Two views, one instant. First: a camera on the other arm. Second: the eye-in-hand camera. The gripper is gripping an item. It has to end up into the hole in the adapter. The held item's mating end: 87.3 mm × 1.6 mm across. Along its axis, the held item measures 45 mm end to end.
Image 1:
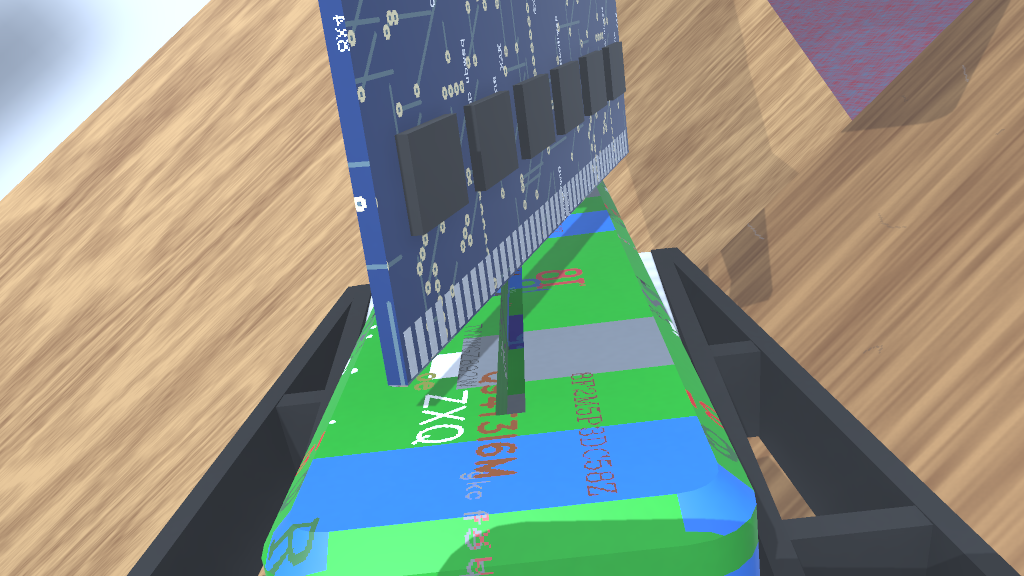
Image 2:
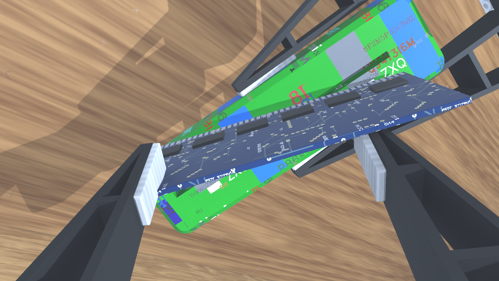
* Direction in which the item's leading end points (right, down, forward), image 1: [0.13, 0.95, 0.30]
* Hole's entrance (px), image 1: [512, 252]
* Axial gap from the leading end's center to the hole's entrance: 3 mm
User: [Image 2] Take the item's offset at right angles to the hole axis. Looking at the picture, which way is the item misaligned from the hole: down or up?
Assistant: Up
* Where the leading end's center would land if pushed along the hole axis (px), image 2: [274, 111]
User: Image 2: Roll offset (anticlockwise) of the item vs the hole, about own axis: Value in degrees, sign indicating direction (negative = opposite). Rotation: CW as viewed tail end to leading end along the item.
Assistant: -17.2
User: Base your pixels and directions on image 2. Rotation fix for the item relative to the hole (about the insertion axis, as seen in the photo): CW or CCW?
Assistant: CCW
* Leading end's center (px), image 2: [275, 113]
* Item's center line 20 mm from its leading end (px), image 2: [279, 128]
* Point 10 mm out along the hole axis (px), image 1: [501, 169]
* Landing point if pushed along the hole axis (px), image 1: [556, 253]
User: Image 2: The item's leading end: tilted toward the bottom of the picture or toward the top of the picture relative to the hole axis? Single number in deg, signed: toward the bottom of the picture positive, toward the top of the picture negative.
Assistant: 0.0
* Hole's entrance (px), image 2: [276, 127]
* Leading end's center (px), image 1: [553, 226]
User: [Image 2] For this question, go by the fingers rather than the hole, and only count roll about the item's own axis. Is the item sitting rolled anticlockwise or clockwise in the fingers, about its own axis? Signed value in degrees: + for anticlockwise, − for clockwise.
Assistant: 10.5
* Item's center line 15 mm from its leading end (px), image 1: [538, 94]
